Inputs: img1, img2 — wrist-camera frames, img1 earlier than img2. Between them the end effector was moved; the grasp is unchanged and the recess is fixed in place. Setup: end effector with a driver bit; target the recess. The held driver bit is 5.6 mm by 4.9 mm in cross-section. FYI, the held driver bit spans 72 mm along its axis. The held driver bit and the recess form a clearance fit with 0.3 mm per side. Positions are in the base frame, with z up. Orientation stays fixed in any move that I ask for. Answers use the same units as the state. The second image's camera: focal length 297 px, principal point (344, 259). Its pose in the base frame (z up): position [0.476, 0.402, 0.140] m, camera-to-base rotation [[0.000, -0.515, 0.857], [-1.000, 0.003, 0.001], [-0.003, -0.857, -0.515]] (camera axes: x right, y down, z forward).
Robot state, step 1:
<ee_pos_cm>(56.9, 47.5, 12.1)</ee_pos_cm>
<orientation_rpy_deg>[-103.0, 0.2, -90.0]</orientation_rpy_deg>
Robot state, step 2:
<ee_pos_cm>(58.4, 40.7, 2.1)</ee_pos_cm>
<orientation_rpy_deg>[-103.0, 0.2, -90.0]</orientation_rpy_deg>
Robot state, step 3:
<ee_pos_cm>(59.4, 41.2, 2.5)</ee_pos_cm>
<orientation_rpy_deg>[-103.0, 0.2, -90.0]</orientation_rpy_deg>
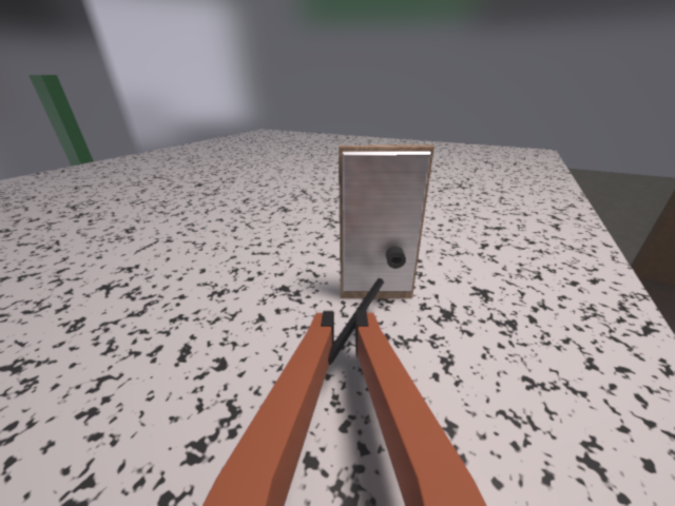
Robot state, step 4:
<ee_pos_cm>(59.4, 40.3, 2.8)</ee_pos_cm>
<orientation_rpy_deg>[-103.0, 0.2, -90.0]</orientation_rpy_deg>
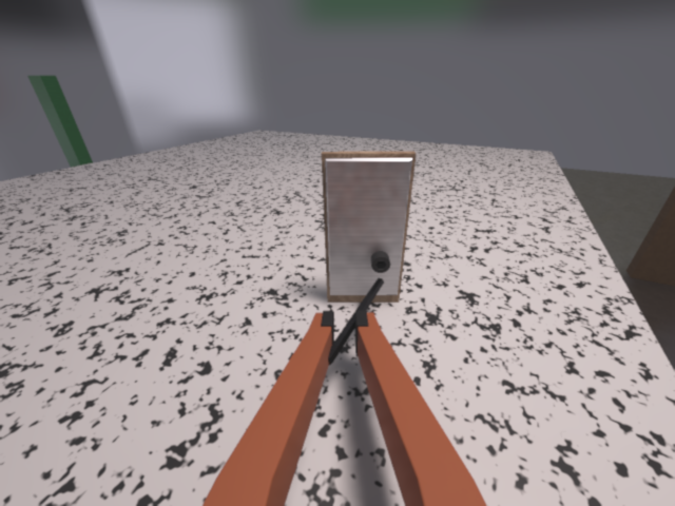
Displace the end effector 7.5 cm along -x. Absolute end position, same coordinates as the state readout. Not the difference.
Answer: (51.9, 40.3, 2.8)

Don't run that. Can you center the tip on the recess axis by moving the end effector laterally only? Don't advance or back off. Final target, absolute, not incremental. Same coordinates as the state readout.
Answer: (59.4, 40.3, 3.9)
